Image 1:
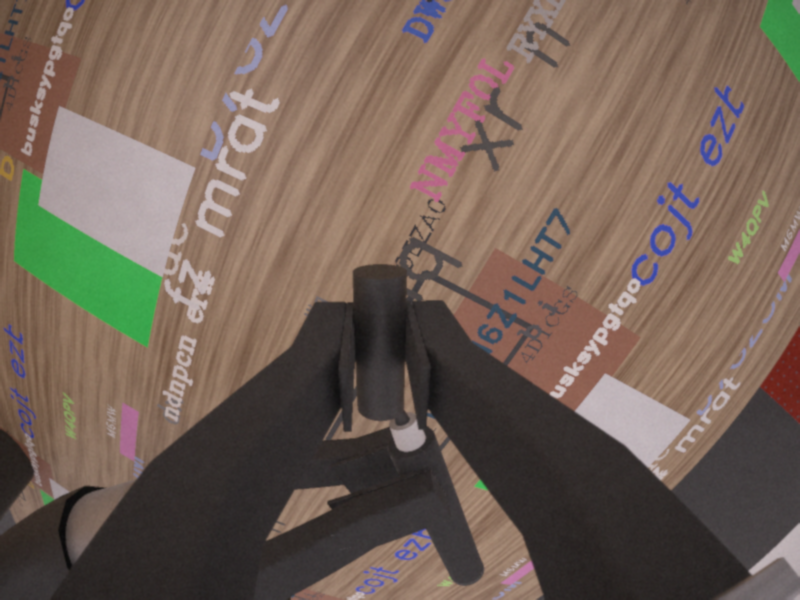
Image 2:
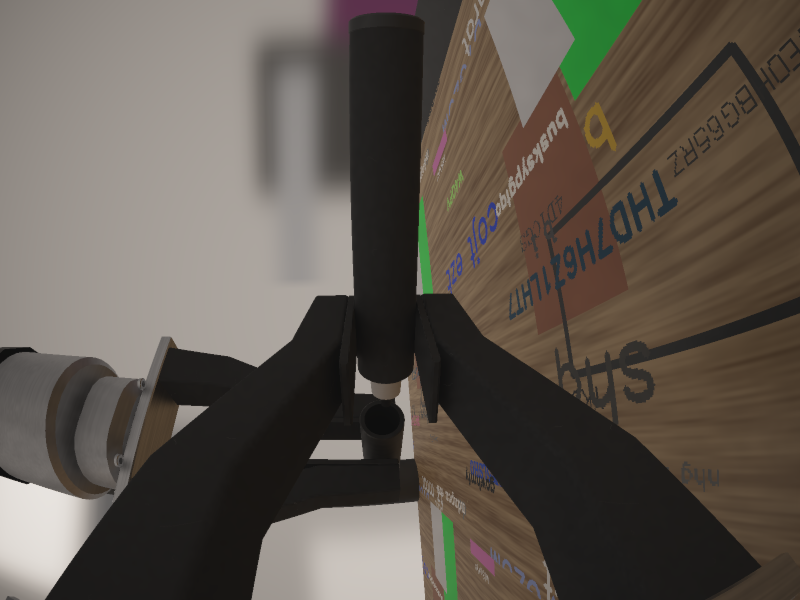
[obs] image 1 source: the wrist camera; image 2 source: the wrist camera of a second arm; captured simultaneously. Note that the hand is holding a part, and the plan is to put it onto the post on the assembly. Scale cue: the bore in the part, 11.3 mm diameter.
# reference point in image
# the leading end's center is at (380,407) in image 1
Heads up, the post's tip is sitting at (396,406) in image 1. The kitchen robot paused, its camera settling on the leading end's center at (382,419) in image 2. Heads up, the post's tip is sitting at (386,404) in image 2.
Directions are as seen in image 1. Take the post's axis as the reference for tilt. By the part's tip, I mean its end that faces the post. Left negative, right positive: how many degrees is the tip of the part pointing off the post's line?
-18°
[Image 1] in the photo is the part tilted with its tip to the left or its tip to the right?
left
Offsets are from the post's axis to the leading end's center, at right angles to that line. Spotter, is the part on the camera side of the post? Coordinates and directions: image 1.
Yes
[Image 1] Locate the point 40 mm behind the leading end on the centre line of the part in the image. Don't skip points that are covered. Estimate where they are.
(379,283)
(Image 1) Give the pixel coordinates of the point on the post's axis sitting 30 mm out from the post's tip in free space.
(363,323)
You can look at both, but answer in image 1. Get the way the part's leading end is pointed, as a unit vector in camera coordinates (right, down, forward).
[-0.02, 0.94, 0.35]
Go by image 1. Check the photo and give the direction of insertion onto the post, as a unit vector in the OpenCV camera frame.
[0.30, 0.89, 0.34]
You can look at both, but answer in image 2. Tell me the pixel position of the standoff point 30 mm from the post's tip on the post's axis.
(386,462)
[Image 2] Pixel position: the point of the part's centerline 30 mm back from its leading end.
(381,453)
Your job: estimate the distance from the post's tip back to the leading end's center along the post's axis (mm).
2 mm
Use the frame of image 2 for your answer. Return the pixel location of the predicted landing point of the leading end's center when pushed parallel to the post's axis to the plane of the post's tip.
(382,413)
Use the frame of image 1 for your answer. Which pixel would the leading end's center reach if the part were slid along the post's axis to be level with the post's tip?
(383,413)
